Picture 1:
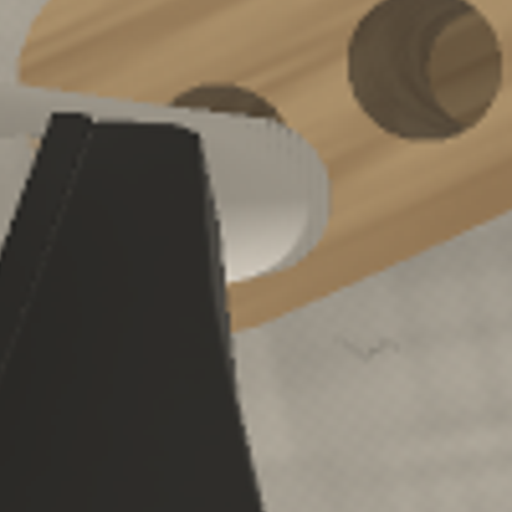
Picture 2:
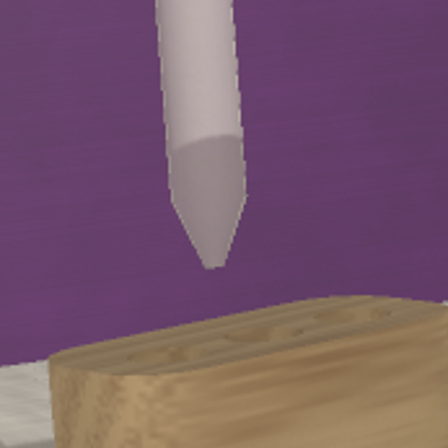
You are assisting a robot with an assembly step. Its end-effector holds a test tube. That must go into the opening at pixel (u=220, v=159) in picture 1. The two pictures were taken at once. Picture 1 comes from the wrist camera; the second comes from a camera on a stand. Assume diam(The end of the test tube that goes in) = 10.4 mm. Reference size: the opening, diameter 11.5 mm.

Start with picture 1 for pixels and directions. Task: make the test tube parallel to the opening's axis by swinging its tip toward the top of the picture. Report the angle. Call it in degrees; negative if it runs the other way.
2
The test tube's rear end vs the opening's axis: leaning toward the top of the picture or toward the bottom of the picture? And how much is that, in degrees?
2° up
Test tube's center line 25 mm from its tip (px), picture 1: x=193, y=198
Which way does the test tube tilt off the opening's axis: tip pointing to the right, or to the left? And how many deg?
1° left
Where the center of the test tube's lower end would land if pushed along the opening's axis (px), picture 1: x=314, y=187
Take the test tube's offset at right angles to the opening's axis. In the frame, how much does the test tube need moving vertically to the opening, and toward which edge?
1.7 mm, toward the top edge
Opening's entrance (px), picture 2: x=168, y=354
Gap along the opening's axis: 11.8 mm
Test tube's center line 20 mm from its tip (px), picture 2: x=202, y=120
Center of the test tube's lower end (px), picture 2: x=214, y=266
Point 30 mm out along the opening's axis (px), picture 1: x=104, y=171
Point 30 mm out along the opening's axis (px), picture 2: x=150, y=138
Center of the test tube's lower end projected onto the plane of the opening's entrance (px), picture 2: x=220, y=351
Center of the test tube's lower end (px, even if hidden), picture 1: x=280, y=194
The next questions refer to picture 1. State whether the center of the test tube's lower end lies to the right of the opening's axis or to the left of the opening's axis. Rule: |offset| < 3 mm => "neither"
Right
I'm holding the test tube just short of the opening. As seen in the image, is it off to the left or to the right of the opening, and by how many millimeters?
To the right, 7.1 mm
